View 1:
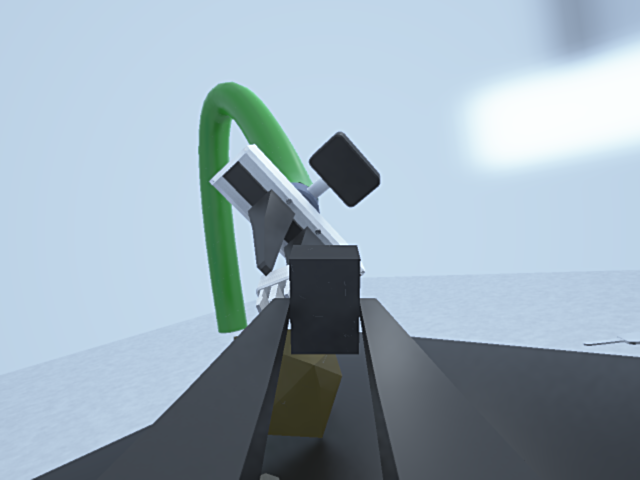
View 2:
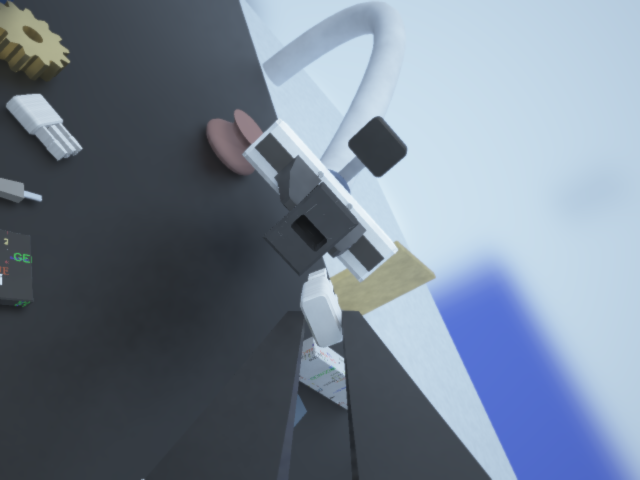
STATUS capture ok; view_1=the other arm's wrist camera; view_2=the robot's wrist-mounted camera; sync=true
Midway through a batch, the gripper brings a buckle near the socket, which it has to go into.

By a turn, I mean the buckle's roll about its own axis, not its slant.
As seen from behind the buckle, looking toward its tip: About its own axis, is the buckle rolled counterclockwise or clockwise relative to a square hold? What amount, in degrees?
21° counterclockwise

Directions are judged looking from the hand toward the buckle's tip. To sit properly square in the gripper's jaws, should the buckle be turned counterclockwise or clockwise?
Clockwise

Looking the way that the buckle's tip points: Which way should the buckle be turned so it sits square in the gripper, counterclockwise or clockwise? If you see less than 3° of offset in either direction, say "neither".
Clockwise
